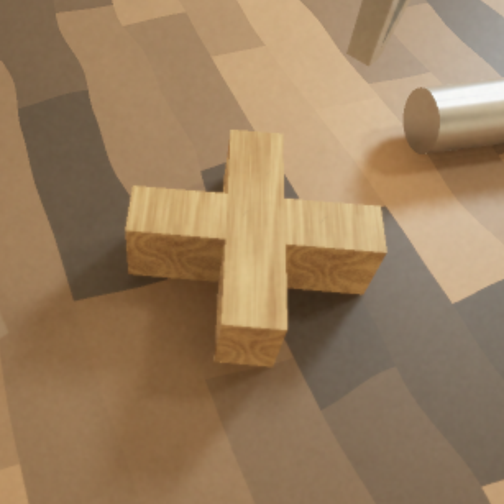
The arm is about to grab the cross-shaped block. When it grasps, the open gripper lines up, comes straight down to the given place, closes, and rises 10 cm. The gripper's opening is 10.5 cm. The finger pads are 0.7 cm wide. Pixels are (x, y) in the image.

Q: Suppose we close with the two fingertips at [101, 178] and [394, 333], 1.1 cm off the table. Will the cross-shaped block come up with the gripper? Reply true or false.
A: true
